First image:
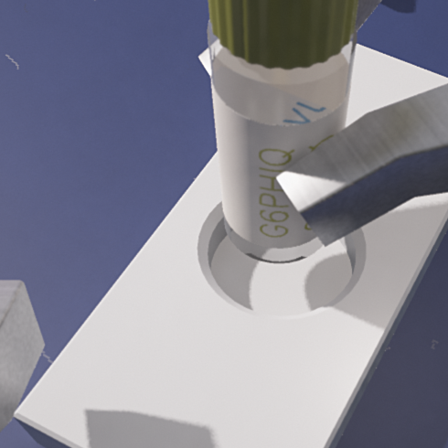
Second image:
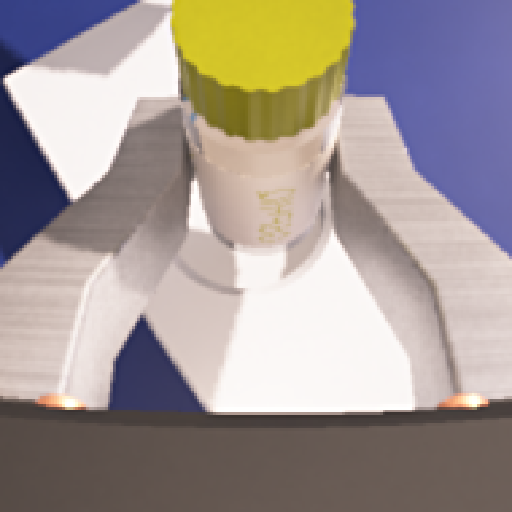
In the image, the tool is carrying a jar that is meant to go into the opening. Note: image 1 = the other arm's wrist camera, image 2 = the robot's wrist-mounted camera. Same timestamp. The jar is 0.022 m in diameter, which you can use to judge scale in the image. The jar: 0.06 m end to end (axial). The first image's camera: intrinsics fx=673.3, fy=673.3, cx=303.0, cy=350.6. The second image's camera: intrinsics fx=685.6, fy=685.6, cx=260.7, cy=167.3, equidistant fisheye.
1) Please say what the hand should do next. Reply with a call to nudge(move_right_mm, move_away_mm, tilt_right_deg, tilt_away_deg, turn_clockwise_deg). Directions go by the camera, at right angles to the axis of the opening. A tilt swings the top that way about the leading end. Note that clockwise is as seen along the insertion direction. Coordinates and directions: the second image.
nudge(-3.1, 0.6, 0, 0, 0)
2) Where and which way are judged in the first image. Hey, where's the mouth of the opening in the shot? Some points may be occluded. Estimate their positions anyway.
(282, 246)
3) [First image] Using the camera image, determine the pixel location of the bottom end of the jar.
(278, 225)
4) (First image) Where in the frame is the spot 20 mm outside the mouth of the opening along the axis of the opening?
(284, 181)
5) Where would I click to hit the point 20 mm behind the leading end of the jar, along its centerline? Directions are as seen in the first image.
(279, 156)
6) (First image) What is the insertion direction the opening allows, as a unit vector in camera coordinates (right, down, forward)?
[-0.04, 0.46, 0.89]
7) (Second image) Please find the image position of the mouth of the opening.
(244, 207)
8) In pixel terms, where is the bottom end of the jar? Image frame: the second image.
(260, 203)
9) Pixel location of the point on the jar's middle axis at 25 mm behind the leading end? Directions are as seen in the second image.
(261, 146)
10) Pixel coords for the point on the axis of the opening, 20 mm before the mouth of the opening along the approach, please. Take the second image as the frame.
(243, 164)
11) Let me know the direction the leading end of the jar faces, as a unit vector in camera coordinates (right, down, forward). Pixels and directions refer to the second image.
[0.00, 0.41, 0.91]
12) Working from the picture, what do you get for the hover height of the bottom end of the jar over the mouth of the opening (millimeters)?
3.2
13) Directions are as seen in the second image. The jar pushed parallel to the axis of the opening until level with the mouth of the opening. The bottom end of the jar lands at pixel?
(260, 209)
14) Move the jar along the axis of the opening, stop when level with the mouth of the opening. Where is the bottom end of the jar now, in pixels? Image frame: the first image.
(277, 234)
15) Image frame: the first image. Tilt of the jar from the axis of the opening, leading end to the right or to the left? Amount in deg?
0 degrees
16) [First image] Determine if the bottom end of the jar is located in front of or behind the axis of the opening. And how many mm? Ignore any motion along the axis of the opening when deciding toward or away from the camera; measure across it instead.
3.0 mm behind
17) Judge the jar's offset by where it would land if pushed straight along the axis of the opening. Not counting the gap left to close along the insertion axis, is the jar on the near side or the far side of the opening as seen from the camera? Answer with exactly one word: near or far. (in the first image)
far
